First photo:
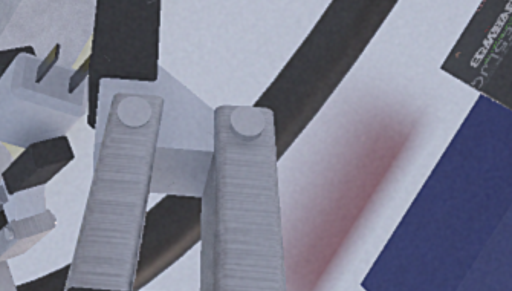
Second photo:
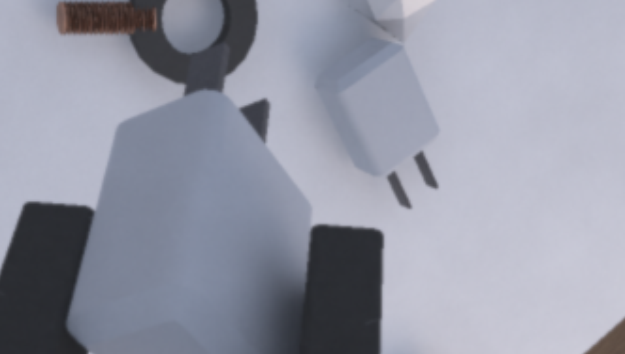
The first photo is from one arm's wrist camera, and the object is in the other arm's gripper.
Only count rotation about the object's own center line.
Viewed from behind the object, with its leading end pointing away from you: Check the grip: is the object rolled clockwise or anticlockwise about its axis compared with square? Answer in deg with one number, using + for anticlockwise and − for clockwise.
31

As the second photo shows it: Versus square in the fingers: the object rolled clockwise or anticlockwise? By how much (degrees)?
Anticlockwise, 31°
